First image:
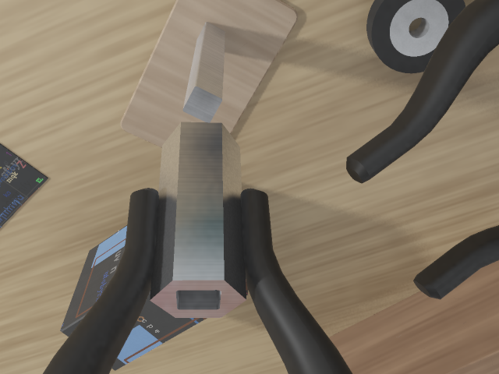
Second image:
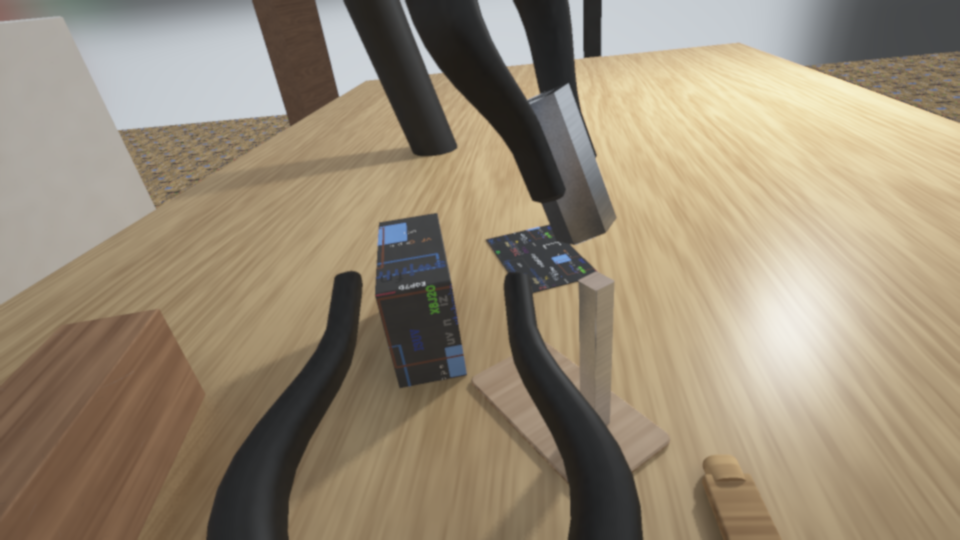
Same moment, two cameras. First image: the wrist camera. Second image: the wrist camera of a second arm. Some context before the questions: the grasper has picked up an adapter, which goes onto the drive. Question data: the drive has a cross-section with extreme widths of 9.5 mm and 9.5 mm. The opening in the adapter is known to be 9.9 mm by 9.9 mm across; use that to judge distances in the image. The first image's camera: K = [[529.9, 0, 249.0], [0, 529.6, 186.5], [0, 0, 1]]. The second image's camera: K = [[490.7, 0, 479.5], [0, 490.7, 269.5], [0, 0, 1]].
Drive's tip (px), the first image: x=202, y=105
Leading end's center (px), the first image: x=201, y=145
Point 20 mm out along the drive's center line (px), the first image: x=198, y=133
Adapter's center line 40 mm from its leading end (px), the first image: x=199, y=271
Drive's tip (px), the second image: x=596, y=280
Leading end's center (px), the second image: x=586, y=230
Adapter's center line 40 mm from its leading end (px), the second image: x=544, y=121
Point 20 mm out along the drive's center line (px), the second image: x=596, y=231
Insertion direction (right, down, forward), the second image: [0.11, 0.86, 0.51]
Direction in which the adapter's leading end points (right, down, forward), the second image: [0.41, 0.85, 0.34]
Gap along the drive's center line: 20.3 mm
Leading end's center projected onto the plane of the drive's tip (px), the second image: x=586, y=280
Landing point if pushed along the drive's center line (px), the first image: x=204, y=115
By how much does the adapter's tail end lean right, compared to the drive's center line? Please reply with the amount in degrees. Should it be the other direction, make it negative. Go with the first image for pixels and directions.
+4
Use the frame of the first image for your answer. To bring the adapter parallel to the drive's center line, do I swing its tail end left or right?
Left
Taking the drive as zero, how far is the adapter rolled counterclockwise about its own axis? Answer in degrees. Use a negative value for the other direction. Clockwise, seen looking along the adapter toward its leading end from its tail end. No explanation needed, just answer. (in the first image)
+25
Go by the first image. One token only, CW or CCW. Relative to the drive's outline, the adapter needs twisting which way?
CW
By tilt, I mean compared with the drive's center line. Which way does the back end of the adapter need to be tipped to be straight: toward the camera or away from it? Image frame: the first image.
The back end needs to be tipped toward the camera.
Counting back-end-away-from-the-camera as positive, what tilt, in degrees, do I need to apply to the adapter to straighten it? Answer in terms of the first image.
-19 degrees
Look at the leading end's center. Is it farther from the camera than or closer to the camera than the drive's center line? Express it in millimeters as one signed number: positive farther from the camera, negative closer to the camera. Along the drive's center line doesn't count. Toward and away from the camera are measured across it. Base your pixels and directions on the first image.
+3.3
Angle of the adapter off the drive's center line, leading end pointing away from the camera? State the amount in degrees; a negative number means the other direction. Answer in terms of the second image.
-5
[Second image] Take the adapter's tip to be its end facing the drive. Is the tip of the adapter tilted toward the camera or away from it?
toward
